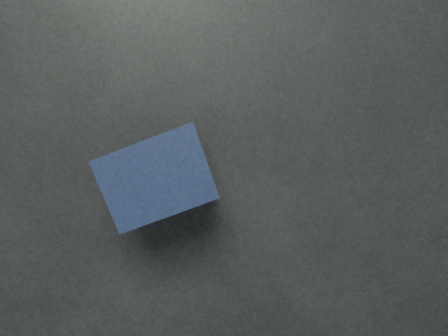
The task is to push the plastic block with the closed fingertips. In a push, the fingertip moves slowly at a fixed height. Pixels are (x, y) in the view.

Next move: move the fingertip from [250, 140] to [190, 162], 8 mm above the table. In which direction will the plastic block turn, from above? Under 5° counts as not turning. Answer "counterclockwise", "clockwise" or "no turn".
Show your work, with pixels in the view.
In the view, it goes mostly left.
The center of mass is at [159, 175].
The push's line passes through the center of mass.
Pushing left, through the center of mass, slides it with almost no turn.
Answer: no turn
